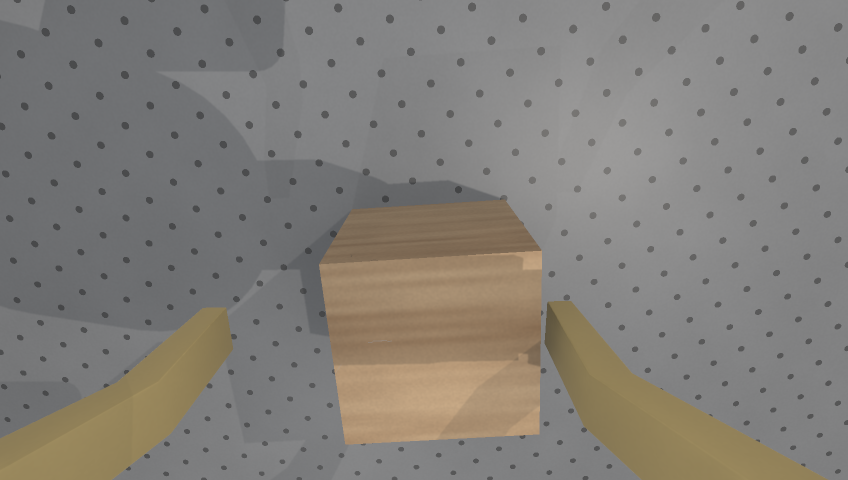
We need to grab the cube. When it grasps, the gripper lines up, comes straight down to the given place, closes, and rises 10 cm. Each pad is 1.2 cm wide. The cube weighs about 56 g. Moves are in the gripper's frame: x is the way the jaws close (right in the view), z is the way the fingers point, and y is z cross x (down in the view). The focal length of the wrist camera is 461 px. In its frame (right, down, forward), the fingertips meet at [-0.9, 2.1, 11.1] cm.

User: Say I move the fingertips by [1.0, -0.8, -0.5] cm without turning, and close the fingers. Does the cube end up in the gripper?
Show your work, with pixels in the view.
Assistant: Open fingertips: [261, 307] and [599, 301]
Their height above the table: 3.9 cm
Way in: clear.
The fingers overlap it by 0.6 cm from their tips.
Width at the pads: 4.5 cm
Once gripped, the pads press on it head-on.
Weight: about 56 g
Center of mass: [434, 308], 0.9 cm horizontally from the middle of where it's gripped
The pads can hold that.
Answer: Yes.
